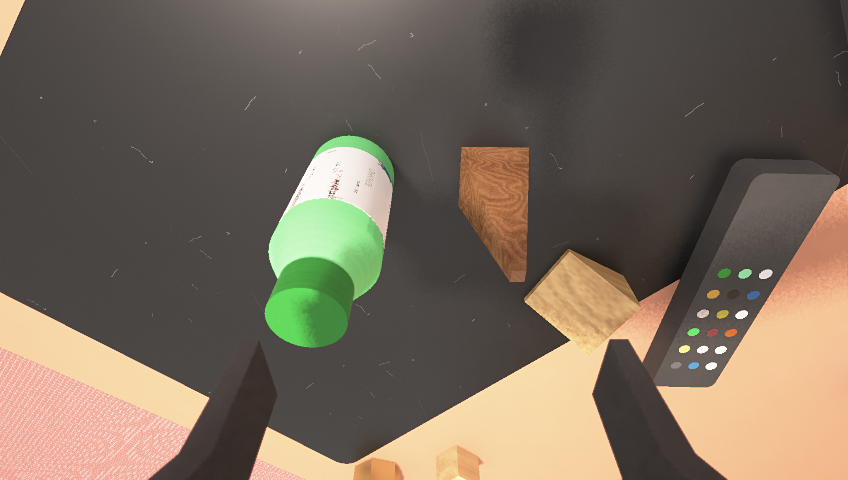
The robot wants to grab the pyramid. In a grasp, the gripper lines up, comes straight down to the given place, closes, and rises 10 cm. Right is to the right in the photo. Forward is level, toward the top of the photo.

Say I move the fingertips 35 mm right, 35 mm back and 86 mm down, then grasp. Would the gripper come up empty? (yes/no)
no

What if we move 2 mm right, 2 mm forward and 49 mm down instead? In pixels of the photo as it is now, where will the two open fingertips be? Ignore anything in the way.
(318, 248) and (561, 246)

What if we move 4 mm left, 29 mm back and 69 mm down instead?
(323, 281) and (520, 280)

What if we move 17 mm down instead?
(287, 320) and (580, 319)
